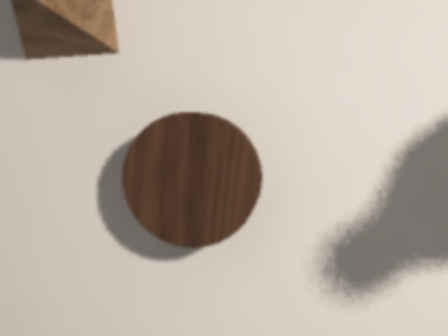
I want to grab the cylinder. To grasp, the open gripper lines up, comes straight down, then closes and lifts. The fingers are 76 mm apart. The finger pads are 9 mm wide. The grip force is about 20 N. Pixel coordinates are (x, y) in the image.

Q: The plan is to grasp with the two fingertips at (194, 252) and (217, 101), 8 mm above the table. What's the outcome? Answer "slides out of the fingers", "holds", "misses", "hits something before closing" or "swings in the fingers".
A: holds
